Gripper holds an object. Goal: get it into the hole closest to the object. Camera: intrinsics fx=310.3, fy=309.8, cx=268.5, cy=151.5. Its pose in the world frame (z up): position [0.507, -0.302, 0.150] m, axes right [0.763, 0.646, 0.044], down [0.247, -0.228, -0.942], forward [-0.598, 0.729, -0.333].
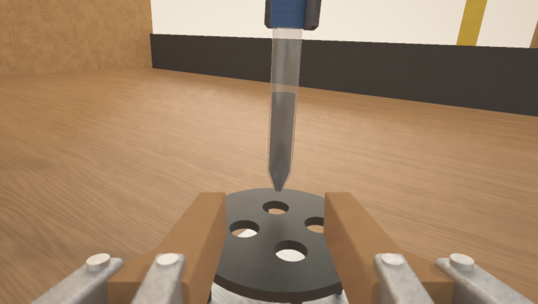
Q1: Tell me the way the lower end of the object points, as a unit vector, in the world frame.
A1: [0.00, 0.00, -1.00]
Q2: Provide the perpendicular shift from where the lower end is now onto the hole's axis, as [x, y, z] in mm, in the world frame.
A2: [1.2, -3.0, 0.0]
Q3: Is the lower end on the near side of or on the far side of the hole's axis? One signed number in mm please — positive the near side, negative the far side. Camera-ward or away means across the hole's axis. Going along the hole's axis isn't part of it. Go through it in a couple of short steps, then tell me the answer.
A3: Lower end at (278, 191), hole at (275, 207)
Gap along the axis ≈ 8.9 mm
Pushed straight in, it lands at (277, 204)
Its miss has a component of 2.6 px to the far side
Scale that way ≈ 0.82 px/mm
Offset = 2.6 / 0.82 = 3.2 mm
Final answer: -3.2
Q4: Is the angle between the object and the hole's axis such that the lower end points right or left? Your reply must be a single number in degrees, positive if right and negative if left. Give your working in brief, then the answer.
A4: Lower end at (278, 191)
50 mm back along its center line: (282, 109)
If it were straight, that would be at (282, 109)
The difference has a component of 0.0 px right
At about 1.83 px/mm, that's 0.0 / 1.83 = 0.0 mm
Its tail end leans asin(0.0 / 50) = 0° that way
Final answer: 0
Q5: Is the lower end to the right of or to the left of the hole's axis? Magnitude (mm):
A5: right, 0.9 mm
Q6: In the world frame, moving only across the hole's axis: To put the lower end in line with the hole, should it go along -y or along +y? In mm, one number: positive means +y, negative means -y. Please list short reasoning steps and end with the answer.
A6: Move right ≈ -0.9 mm, along [0.80, 0.61, 0.00]
Move to the far side ≈ -3.1 mm, along [-0.61, 0.80, 0.00]
y: -0.9 × 0.61 + -3.1 × 0.8 = -3.0 mm
Final answer: -3.0
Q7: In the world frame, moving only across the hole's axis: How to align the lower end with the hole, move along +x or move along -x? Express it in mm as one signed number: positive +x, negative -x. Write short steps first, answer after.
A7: Move right ≈ -0.9 mm, along [0.80, 0.61, 0.00]
Move to the far side ≈ -3.1 mm, along [-0.61, 0.80, 0.00]
x: -0.9 × 0.8 + -3.1 × -0.61 = 1.2 mm
Final answer: 1.2
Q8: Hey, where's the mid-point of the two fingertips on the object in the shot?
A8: (289, 29)
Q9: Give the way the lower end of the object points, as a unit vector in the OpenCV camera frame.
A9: [-0.04, 0.94, 0.33]
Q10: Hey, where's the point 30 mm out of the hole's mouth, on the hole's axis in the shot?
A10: (278, 160)
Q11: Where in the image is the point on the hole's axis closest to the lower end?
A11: (276, 194)
